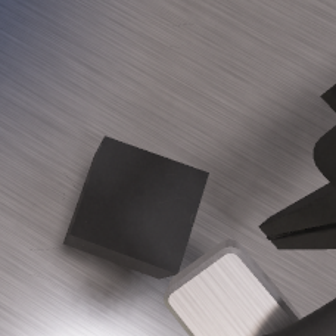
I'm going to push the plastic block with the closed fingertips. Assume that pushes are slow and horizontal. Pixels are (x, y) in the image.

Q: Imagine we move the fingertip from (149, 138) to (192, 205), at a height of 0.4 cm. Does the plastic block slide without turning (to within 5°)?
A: No
